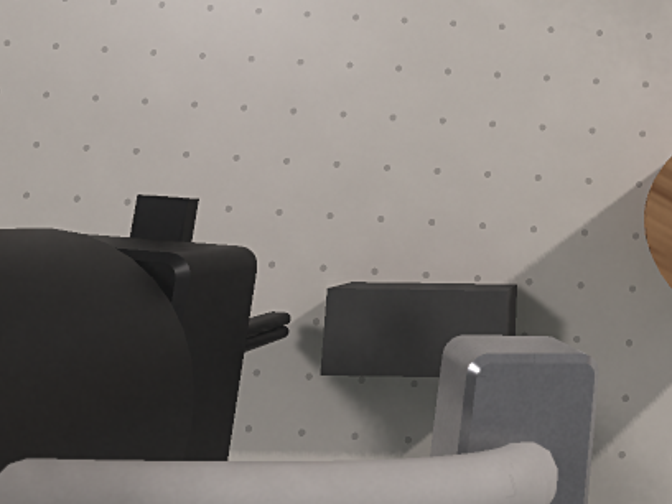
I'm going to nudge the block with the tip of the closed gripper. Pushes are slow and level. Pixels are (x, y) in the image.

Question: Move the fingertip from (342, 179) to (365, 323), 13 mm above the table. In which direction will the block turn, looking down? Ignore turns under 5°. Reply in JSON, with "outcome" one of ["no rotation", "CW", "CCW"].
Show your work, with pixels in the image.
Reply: In the image, it goes mostly down.
The center of mass is at (423, 327).
The push's line passes left of the center of mass.
Pushing down, left of the center of mass, turns it counterclockwise.
Answer: {"outcome": "CCW"}
